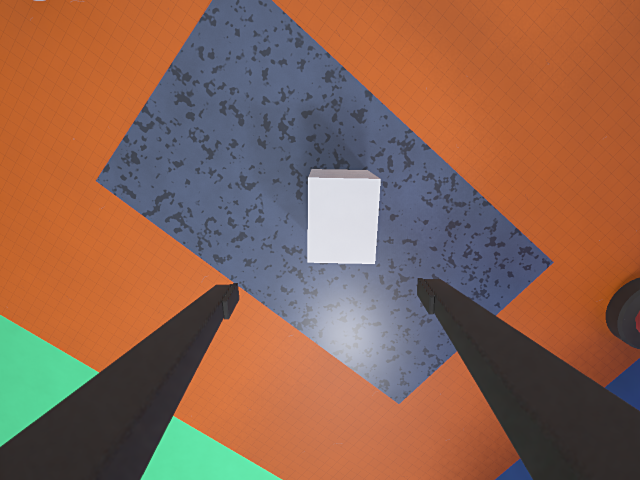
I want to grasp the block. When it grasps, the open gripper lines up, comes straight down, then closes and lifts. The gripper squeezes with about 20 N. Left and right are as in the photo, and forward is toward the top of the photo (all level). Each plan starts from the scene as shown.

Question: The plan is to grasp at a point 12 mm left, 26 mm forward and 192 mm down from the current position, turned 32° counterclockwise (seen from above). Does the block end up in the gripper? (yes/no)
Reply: no

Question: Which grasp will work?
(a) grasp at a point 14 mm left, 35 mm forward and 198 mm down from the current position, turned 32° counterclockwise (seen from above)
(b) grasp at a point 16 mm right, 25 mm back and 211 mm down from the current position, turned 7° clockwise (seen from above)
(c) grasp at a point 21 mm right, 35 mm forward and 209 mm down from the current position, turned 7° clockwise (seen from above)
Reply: (b)

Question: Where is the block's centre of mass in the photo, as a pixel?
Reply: (340, 212)

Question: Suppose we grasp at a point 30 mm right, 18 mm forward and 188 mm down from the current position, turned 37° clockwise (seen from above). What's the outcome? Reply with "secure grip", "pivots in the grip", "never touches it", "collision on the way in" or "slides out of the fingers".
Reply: slides out of the fingers

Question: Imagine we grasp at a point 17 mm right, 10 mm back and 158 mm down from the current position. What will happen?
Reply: The fingers miss it, and close on air.

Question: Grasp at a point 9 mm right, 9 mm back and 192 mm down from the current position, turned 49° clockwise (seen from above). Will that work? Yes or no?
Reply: No

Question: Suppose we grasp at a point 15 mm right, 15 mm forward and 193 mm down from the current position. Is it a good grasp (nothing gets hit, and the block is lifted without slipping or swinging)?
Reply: Yes.

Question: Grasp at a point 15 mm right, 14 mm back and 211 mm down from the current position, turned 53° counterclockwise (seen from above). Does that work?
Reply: No

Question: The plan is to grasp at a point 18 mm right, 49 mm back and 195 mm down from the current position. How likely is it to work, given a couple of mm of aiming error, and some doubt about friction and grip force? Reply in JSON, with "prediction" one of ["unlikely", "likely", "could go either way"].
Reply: {"prediction": "could go either way"}
